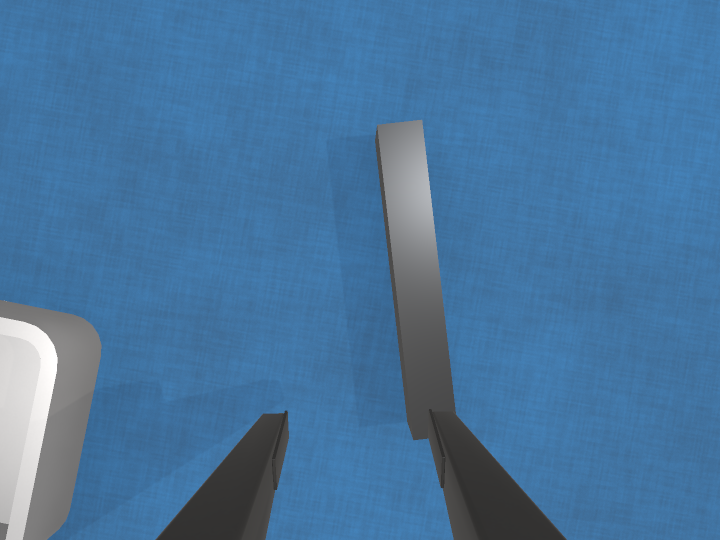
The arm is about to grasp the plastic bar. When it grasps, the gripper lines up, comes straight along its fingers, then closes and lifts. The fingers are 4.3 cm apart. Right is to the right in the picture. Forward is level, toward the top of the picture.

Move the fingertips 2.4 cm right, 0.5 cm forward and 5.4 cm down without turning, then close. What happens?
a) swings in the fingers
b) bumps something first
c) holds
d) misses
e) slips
c

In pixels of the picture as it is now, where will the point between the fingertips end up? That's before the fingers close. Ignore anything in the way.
[415, 368]

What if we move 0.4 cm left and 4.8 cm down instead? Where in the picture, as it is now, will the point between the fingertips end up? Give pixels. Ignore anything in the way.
[348, 384]

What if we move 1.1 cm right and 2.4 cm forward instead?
[394, 343]

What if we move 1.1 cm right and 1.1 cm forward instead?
[394, 388]
